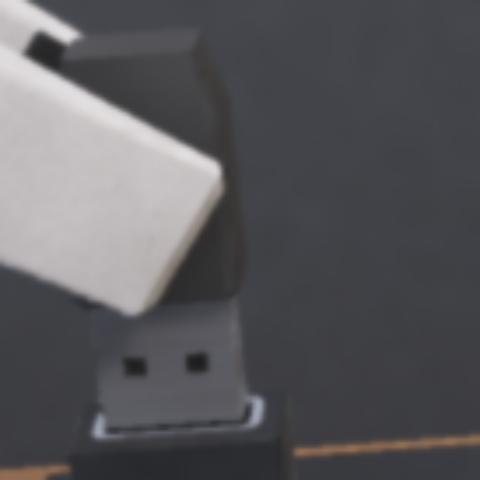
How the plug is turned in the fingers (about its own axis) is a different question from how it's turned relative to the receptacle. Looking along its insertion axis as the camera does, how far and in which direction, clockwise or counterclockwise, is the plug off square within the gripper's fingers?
It's 12° clockwise off square in the fingers.
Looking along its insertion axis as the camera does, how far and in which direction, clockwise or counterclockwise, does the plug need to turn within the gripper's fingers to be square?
It needs to turn 12° counterclockwise in the fingers.
